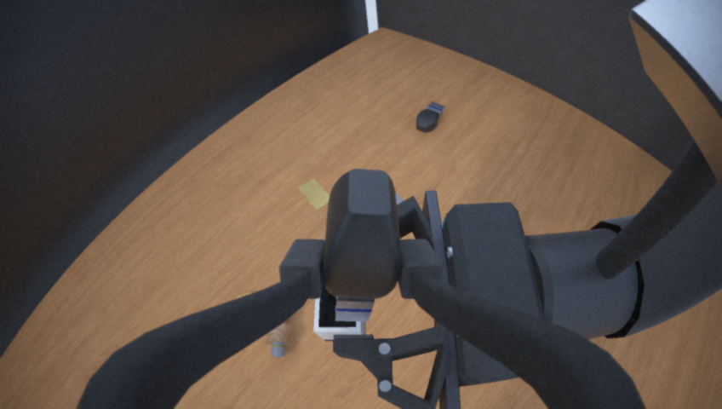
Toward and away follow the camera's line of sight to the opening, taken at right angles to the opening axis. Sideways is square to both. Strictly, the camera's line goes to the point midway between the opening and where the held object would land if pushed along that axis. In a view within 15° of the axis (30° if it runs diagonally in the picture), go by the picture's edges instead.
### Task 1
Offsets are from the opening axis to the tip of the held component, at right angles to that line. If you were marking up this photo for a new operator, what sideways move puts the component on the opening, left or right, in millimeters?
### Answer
Left, 5 mm
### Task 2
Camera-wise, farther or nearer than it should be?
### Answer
Nearer
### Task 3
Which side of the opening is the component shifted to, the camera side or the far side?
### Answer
The camera side, 3 mm.
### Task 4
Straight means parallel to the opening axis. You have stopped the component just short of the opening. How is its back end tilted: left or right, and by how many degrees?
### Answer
Right, 12°
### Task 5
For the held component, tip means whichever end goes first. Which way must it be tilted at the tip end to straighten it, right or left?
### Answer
right
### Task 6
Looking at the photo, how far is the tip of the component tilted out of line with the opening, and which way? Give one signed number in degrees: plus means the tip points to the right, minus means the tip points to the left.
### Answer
-12°
